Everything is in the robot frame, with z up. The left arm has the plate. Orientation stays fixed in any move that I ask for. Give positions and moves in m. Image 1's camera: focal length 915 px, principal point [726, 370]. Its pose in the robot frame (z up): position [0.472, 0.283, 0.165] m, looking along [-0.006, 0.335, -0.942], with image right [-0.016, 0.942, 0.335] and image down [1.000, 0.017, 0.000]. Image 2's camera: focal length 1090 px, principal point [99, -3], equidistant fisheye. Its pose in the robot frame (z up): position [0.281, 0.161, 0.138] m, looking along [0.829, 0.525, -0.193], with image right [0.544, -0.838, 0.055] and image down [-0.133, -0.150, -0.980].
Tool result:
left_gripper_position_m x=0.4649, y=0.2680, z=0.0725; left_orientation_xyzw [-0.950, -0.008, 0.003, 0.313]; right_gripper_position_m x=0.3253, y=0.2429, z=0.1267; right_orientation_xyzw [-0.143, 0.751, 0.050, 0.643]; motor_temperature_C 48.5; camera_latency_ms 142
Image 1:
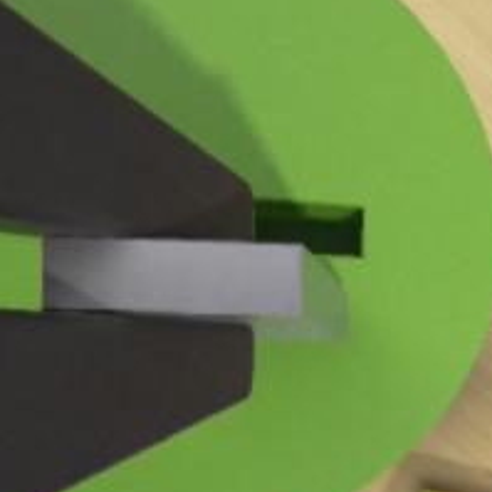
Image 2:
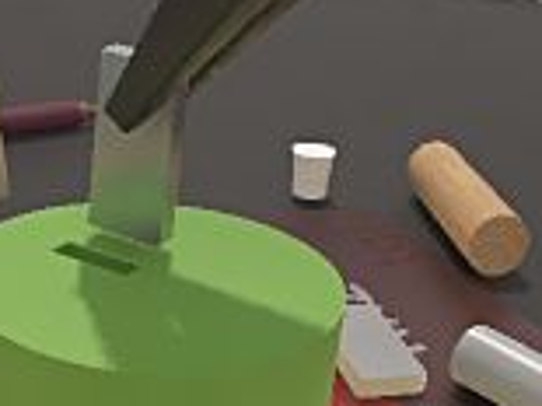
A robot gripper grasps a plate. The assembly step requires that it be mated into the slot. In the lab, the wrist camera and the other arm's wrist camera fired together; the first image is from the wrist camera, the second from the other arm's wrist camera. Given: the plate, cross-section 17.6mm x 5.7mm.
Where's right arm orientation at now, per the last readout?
[-0.143, 0.751, 0.050, 0.643]
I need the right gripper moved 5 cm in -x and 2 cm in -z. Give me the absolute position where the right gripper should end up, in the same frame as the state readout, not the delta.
x=0.2753, y=0.2429, z=0.1067
